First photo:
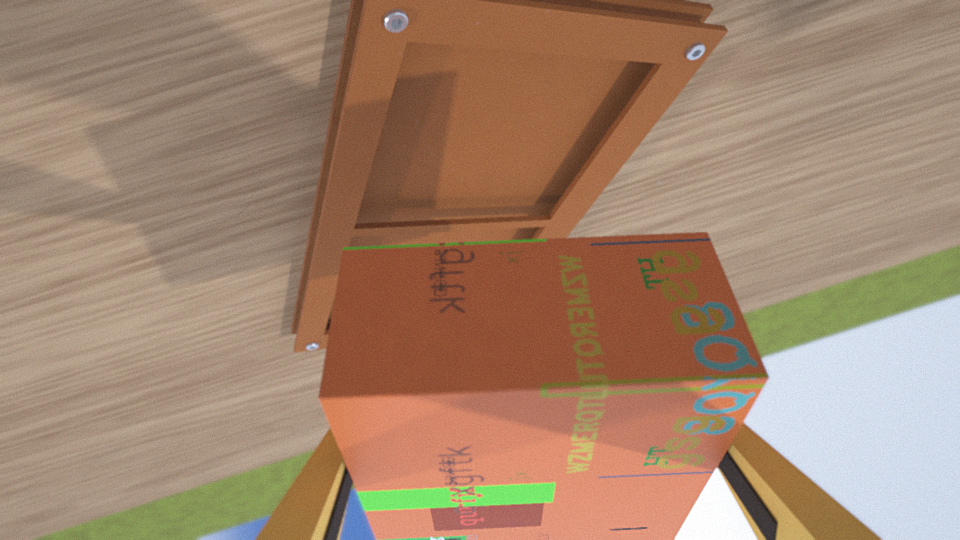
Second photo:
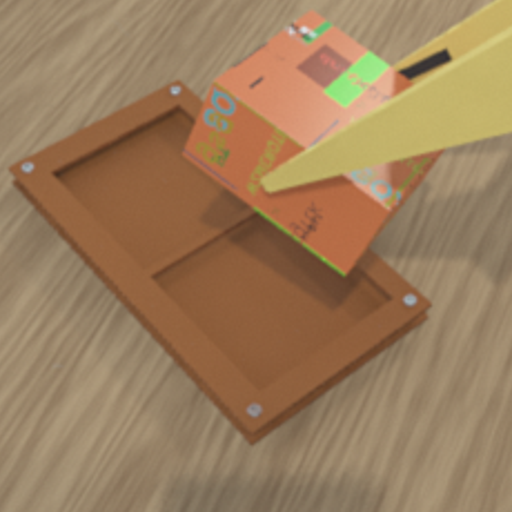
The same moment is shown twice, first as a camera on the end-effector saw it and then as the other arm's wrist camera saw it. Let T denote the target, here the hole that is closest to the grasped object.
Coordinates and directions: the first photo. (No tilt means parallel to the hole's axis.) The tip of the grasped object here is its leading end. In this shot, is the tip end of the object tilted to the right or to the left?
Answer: It's tilted to the right.
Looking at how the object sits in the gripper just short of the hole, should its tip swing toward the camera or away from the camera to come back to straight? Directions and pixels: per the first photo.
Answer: Its tip should swing 19° toward the camera.
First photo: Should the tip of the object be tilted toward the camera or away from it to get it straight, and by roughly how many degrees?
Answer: Toward the camera, 19°
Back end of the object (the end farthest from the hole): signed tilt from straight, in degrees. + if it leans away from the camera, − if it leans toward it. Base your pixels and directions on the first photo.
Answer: -19°
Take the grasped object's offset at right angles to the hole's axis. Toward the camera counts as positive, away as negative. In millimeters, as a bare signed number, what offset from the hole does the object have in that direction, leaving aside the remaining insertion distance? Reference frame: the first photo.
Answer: 7
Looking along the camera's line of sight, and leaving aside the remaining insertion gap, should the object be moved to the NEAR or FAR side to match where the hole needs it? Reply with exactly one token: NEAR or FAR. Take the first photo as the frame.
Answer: FAR
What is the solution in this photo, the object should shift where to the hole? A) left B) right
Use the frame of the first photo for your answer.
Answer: B
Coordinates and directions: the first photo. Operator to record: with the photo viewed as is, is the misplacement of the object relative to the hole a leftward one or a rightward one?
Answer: Leftward
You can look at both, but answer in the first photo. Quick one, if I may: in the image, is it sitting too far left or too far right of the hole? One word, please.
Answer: left
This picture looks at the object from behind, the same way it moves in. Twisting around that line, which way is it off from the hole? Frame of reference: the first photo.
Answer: Counterclockwise.
